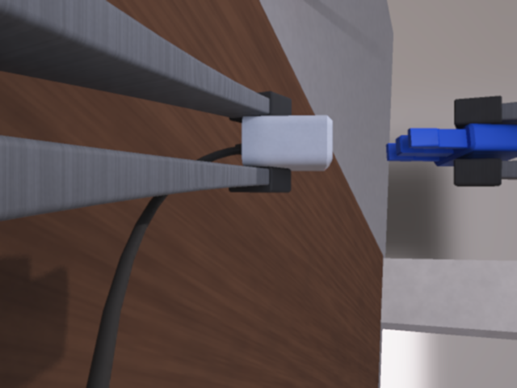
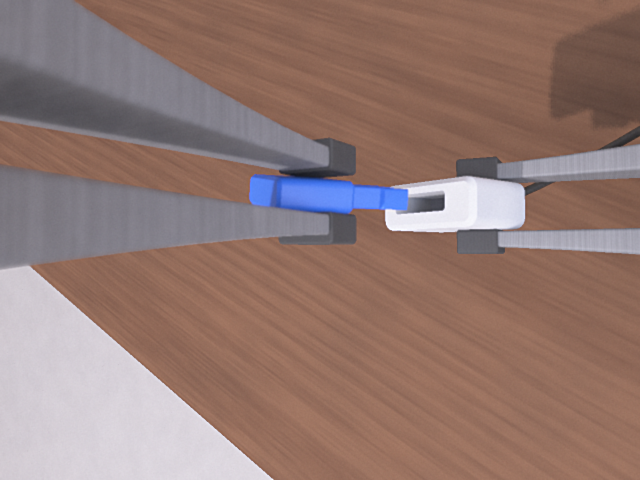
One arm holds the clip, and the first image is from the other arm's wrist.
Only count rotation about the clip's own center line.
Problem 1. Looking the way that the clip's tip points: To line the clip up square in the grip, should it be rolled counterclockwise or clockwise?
Counterclockwise

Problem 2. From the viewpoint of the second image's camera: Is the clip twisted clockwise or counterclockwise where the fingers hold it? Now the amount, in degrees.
10° clockwise

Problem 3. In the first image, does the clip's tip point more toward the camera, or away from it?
Toward

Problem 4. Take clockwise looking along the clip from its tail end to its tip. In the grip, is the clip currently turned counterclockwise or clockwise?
Clockwise

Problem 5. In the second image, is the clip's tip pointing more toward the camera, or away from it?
Away

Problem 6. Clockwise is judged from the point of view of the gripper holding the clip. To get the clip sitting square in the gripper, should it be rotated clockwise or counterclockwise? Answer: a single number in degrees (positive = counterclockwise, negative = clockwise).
+10
